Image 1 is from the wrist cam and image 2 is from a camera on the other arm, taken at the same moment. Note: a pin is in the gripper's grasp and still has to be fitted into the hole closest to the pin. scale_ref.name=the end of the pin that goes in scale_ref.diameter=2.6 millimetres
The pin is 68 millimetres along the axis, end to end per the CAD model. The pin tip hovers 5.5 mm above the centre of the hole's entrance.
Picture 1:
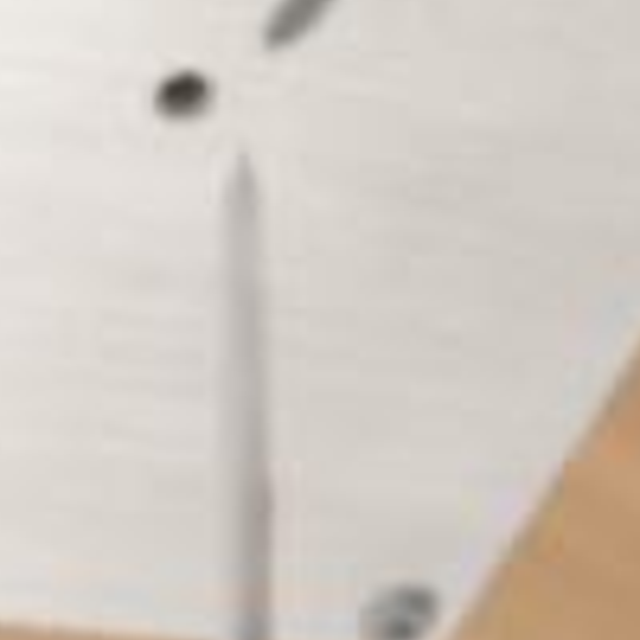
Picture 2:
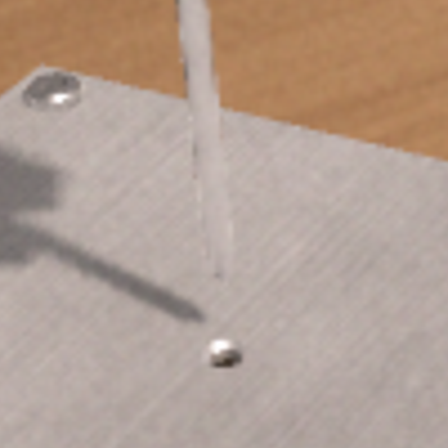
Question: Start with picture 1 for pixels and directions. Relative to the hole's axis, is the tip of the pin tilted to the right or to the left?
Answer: right
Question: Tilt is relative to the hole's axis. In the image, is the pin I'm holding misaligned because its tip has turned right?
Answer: Yes
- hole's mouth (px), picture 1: [185, 97]
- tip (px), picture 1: [241, 151]
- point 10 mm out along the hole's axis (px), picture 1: [208, 213]
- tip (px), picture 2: [223, 286]
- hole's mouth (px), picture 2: [225, 354]
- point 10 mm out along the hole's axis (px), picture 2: [216, 258]
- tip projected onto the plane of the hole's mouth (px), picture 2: [228, 337]
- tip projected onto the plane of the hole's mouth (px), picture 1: [228, 89]
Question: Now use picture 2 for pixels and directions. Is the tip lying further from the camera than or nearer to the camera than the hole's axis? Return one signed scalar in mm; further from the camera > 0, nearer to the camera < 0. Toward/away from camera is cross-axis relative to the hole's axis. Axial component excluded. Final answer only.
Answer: 2.5
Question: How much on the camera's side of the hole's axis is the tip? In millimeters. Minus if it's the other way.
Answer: -2.5
